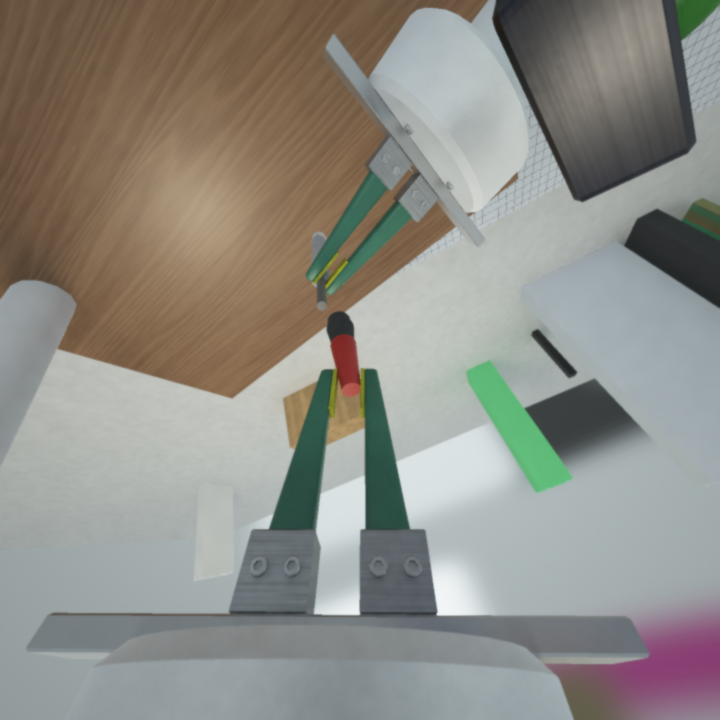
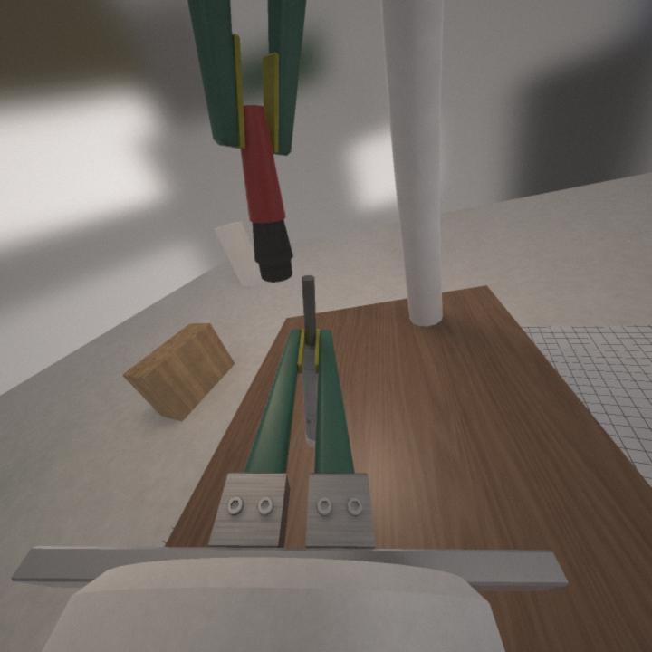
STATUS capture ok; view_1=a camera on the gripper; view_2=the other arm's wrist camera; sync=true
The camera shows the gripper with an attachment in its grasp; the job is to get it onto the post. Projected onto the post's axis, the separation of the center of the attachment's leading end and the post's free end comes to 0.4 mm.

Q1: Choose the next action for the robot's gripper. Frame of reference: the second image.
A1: Tilt the attachment's back end 2° right, pivoting on its leading end. Move the attachment 13.1 mm right and 3.4 mm closer to the camera. Then push it straight on.
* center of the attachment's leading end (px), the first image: (338, 321)
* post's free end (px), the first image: (322, 306)
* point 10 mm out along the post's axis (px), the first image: (322, 315)
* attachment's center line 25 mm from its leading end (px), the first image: (343, 347)
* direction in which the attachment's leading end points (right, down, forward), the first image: [-0.16, -0.64, 0.75]
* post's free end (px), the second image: (308, 278)
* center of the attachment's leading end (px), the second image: (277, 275)
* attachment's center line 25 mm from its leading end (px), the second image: (266, 213)
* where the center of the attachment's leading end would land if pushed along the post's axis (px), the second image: (277, 276)
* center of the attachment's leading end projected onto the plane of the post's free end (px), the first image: (338, 320)
